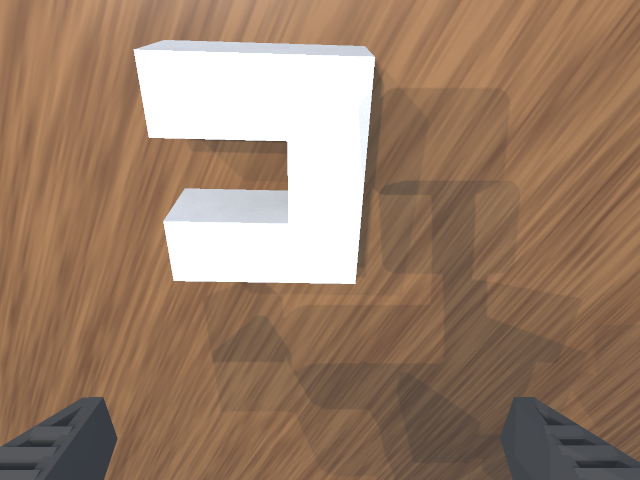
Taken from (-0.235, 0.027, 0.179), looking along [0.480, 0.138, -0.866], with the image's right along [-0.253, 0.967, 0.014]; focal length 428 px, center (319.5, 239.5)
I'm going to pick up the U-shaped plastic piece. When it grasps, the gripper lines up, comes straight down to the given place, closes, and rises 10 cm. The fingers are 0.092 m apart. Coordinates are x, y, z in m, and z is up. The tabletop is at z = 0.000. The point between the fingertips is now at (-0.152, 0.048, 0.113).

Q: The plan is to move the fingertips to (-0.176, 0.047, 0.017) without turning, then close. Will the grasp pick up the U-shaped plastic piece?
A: Yes.
